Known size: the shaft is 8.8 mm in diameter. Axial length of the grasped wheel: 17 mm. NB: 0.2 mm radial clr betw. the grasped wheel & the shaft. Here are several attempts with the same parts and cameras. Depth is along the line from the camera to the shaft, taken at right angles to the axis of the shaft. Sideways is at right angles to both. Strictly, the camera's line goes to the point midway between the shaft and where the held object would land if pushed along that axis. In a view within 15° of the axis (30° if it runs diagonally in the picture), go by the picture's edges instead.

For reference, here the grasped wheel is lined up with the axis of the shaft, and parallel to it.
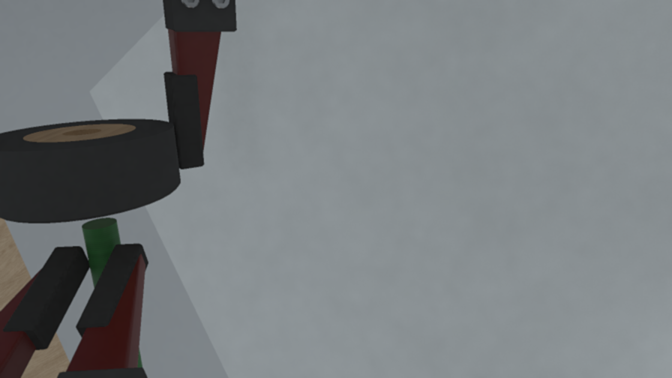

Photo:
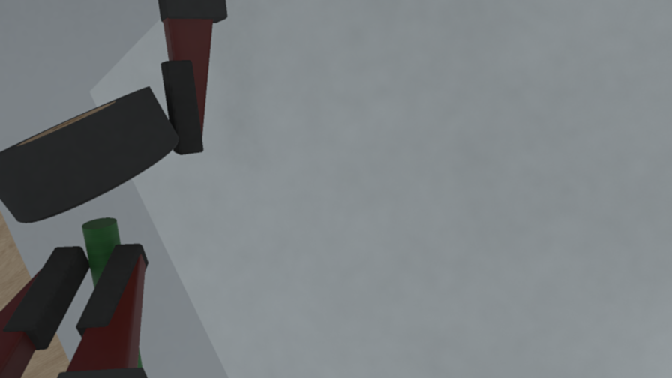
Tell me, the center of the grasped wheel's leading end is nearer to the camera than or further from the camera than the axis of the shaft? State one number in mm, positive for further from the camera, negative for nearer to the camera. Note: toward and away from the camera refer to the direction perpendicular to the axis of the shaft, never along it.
2
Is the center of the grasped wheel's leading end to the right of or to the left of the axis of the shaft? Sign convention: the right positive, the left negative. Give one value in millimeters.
3
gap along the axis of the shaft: 12 mm

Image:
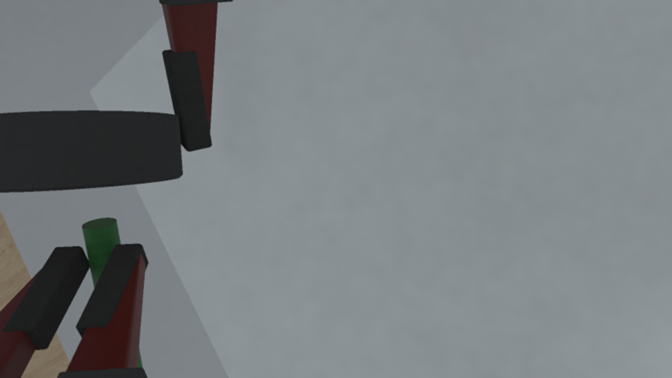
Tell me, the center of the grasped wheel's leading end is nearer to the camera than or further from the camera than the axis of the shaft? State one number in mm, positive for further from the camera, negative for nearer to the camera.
-4
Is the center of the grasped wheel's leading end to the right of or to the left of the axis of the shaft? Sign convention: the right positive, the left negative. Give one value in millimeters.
0
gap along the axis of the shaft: 13 mm

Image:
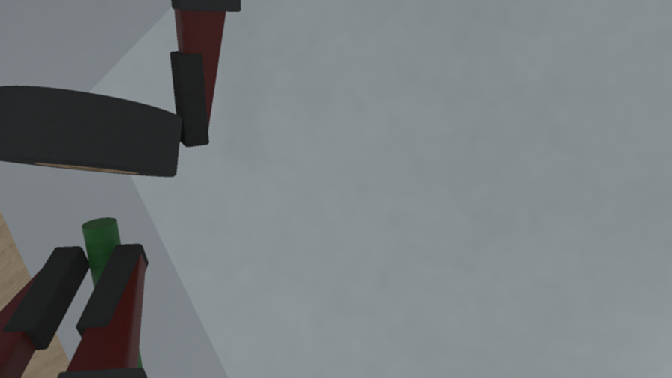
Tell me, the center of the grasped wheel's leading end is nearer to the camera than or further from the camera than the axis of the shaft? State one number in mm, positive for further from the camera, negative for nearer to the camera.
3
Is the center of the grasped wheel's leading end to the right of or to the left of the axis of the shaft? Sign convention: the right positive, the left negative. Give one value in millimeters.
0
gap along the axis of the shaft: 15 mm

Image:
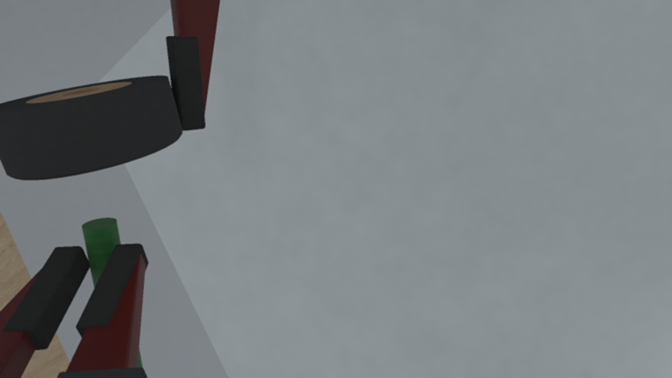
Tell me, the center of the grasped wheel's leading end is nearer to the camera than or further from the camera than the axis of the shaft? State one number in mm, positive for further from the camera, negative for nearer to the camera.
7
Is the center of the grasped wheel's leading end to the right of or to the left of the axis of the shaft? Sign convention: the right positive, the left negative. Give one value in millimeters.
4
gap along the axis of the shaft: 19 mm

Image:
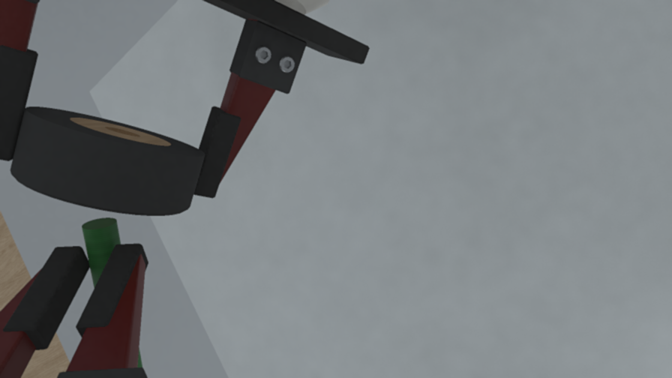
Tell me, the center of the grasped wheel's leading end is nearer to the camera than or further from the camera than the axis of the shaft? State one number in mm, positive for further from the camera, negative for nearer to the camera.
2
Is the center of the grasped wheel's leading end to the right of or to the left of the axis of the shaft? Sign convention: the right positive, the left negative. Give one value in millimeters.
4
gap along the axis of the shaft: 9 mm

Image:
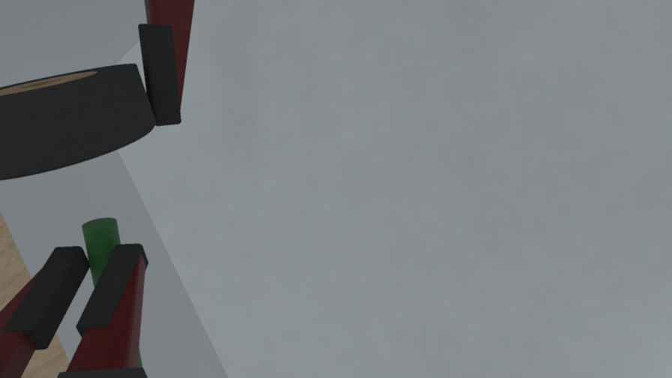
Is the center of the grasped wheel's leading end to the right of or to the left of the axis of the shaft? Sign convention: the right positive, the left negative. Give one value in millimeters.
-4
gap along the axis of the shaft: 22 mm

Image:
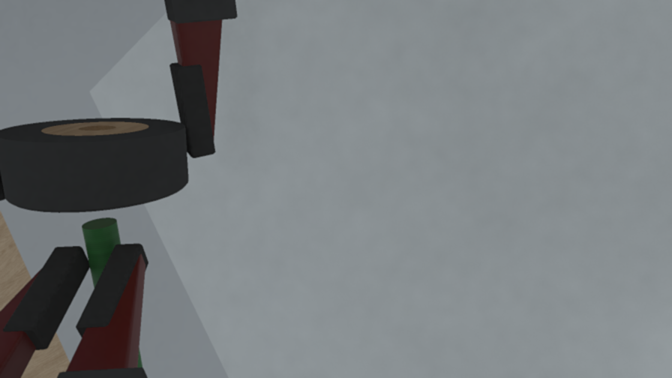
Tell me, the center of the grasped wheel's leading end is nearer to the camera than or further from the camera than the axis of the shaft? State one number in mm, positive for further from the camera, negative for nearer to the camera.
4
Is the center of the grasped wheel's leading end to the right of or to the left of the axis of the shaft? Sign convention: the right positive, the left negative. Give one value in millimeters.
3
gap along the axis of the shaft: 9 mm
